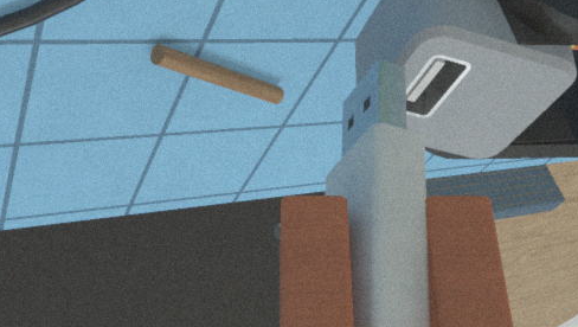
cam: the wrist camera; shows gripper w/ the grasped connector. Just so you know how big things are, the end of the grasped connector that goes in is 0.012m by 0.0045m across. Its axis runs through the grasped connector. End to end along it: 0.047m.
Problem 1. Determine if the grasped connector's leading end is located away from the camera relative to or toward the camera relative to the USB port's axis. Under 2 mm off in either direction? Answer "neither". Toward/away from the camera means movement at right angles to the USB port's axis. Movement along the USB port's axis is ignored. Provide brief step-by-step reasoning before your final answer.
Tip at (373, 84), USB port at (430, 87)
Gap along the axis ≈ 2.5 mm
Pushed straight in, it lands at (372, 71)
Its miss has a component of 21.2 px toward the camera
Scale that way ≈ 4.35 px/mm
Offset = 21.2 / 4.35 = 4.9 mm
Answer: Toward
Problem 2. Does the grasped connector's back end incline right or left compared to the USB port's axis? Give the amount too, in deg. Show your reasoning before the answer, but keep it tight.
Tip at (373, 84)
30 mm back along its center line: (372, 275)
If it were straight, that would be at (380, 268)
The difference has a component of 9.4 px left
At about 7.84 px/mm, that's 9.4 / 7.84 = 1.2 mm
Its back end leans asin(1.2 / 30) = 2° that way, so its tip points right
Answer: Left, 2°
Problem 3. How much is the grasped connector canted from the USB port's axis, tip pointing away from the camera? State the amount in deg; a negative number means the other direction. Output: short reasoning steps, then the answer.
Tip at (373, 84)
30 mm back along its center line: (372, 275)
If it were straight, that would be at (380, 268)
The difference has a component of 7.2 px away from the camera
At about 3.49 px/mm, that's 7.2 / 3.49 = 2.1 mm
Its back end leans asin(2.1 / 30) = 4° that way, so its tip points toward the camera
Answer: -4
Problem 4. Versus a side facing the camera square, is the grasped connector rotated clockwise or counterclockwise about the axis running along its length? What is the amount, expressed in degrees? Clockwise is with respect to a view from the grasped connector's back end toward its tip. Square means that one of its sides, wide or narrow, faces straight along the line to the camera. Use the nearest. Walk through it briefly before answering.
Across its tip, its midline runs from (359, 81) to (386, 88)
Square to the camera, that would run from (357, 85) to (388, 84)
So it's rolled about 26° clockwise
Answer: Clockwise, 26°
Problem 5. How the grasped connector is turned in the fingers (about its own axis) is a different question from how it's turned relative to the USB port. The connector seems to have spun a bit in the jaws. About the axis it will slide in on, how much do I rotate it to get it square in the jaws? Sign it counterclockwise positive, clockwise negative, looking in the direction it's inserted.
21°
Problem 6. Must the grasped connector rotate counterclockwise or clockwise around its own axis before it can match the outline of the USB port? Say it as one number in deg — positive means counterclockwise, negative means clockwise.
1
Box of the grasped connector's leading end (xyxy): [342, 57, 406, 109]
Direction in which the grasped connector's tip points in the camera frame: [0.05, -0.90, 0.44]
